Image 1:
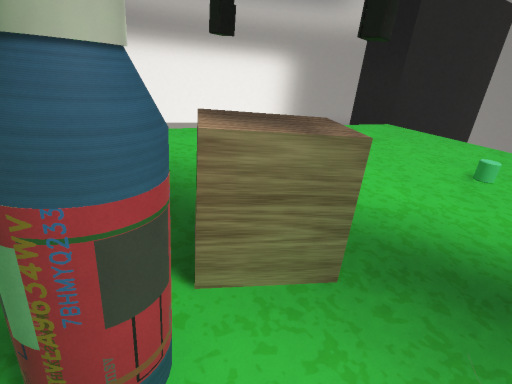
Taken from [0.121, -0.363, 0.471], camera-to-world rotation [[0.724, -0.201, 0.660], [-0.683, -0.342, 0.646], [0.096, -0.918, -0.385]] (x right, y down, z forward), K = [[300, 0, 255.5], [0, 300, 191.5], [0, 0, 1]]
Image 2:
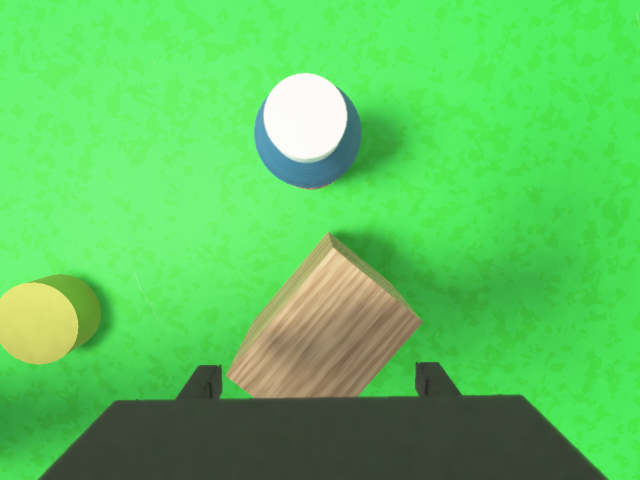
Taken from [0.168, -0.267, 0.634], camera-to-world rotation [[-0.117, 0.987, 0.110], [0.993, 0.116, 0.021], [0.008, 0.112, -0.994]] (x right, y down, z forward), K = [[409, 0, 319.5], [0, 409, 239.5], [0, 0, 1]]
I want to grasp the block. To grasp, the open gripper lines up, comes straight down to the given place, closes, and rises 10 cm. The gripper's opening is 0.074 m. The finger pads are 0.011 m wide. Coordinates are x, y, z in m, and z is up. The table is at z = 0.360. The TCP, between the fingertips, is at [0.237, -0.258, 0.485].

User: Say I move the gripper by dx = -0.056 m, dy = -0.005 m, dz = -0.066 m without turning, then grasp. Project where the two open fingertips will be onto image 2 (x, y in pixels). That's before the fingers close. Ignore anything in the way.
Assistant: [252, 219] and [391, 218]

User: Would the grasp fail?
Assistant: Yes.

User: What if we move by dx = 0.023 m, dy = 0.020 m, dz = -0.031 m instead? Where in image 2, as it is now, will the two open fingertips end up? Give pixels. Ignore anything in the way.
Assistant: [275, 398] and [433, 396]

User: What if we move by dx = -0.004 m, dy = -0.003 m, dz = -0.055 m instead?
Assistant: [242, 322] and [385, 320]

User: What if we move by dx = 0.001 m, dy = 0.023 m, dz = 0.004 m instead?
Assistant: [281, 392] and [478, 390]

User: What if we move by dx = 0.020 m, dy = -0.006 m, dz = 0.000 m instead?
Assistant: [203, 426] and [393, 423]

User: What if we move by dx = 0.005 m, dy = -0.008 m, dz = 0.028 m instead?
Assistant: [174, 430] and [409, 426]

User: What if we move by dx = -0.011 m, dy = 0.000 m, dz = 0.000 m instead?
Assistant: [224, 349] and [419, 347]

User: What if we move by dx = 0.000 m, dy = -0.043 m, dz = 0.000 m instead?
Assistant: [108, 365] and [302, 362]
